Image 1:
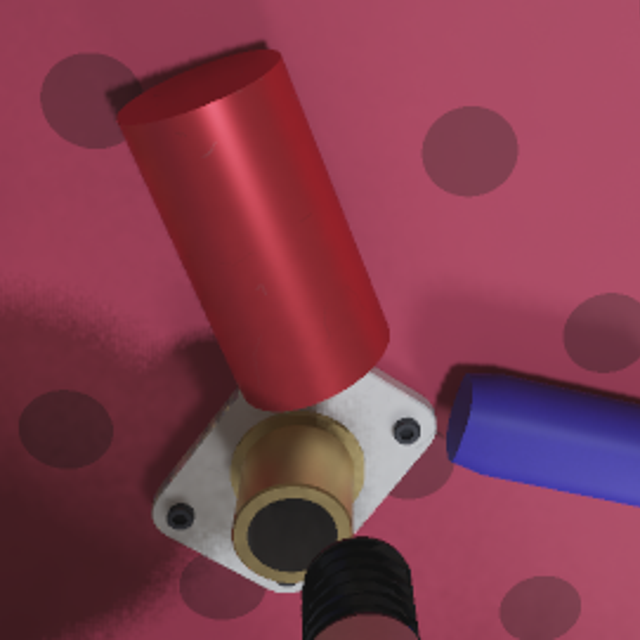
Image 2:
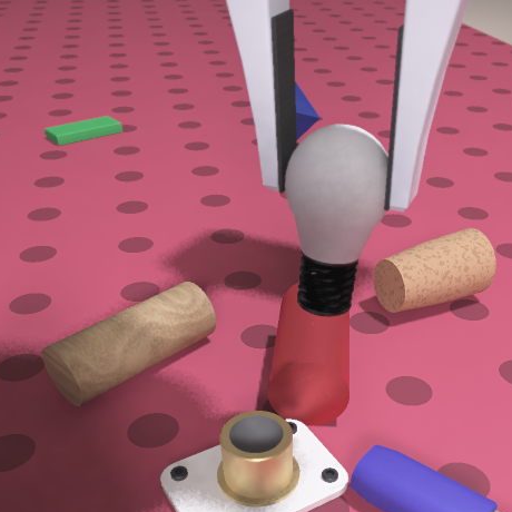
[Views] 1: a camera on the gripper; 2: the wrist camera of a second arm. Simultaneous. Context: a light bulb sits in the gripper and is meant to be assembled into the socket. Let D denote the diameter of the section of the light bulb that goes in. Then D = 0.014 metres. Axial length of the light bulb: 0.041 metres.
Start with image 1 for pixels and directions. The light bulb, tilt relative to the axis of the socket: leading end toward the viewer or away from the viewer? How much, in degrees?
away, 4.8 degrees

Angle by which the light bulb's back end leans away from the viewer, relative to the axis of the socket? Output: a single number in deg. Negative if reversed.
-4.8

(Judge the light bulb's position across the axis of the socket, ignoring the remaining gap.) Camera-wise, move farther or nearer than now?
Farther
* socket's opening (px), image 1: (292, 535)
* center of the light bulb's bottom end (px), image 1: (356, 581)
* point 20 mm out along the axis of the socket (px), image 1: (283, 638)
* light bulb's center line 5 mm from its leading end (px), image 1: (358, 610)
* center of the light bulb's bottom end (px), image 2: (323, 304)
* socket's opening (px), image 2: (256, 433)
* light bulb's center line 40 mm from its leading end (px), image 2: (346, 131)
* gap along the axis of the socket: 31.2 mm
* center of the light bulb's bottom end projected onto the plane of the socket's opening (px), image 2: (320, 399)
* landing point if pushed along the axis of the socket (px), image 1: (357, 426)

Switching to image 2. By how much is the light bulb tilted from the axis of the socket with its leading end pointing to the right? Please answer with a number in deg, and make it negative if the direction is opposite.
-4.9

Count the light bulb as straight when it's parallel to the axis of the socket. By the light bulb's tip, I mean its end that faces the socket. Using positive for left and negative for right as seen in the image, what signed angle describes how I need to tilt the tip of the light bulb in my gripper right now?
-4.9°
